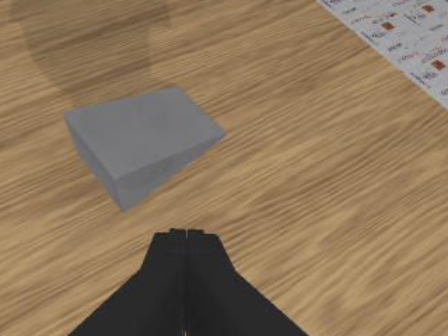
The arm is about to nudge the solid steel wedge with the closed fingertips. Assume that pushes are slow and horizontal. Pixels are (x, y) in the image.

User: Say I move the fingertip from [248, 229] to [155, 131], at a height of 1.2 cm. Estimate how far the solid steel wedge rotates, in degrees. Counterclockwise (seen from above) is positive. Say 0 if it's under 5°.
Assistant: 36
